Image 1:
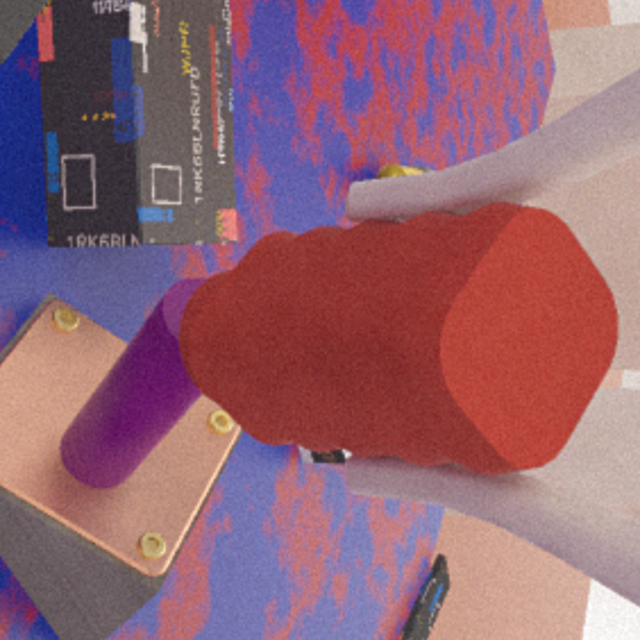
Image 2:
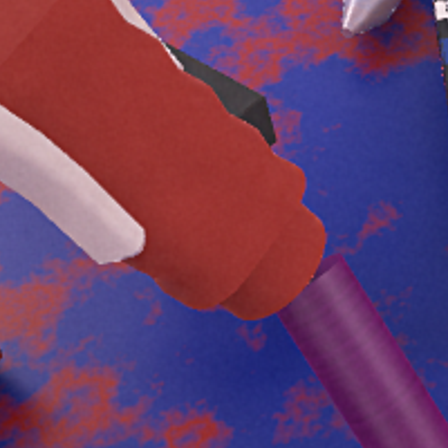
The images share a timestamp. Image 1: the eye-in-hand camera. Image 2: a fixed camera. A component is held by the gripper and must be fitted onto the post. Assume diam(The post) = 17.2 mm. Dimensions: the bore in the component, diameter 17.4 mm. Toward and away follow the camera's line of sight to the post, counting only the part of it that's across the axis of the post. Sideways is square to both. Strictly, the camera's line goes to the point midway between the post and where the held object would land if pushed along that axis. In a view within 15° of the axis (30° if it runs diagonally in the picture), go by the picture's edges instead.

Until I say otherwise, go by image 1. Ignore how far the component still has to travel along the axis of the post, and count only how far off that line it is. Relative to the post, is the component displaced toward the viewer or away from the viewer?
Toward the viewer

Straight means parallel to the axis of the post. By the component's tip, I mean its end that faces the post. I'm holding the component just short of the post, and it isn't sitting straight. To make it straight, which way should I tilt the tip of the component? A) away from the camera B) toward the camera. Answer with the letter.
B

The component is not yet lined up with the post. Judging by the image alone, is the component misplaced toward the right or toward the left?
Toward the right

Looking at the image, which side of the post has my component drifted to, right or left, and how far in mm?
Right, 7 mm

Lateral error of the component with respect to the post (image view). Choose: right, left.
Right

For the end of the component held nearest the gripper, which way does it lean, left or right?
right

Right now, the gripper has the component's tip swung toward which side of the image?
Left
